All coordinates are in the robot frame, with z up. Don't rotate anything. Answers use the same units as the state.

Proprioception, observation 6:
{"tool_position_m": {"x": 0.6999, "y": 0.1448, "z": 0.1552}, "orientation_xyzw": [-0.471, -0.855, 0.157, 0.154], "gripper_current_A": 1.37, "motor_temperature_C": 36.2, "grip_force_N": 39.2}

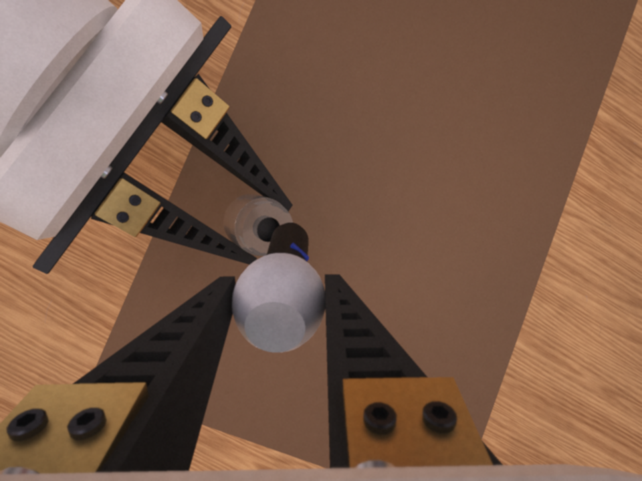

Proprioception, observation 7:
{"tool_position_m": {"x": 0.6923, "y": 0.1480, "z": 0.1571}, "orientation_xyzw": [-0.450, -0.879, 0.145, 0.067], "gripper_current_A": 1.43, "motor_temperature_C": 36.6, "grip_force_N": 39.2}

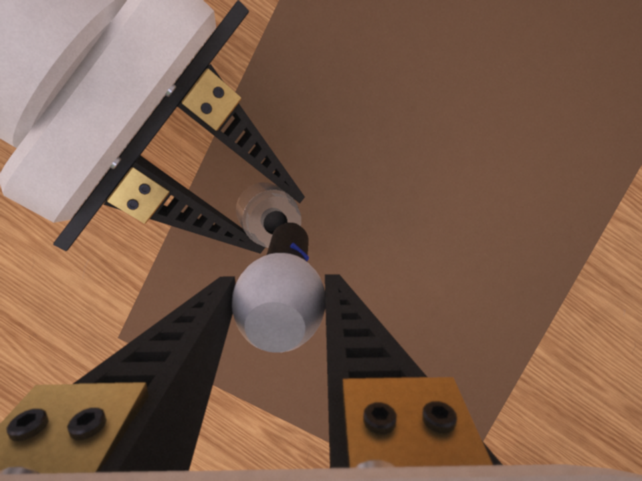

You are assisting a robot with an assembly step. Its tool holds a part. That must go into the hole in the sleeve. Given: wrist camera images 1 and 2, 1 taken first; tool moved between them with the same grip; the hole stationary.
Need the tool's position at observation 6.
{"x": 0.6999, "y": 0.1448, "z": 0.1552}
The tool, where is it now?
{"x": 0.6923, "y": 0.1480, "z": 0.1571}
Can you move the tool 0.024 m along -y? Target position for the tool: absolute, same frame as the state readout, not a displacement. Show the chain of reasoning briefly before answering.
Now at {"x": 0.6923, "y": 0.1480, "z": 0.1571}
Move by {"x": 0.0000, "y": -0.0240, "z": 0.0000}
x: 0.6923 + 0.0000 = 0.6923
y: 0.1480 - 0.0240 = 0.1240
z: 0.1571 + 0.0000 = 0.1571
So: {"x": 0.6923, "y": 0.1240, "z": 0.1571}
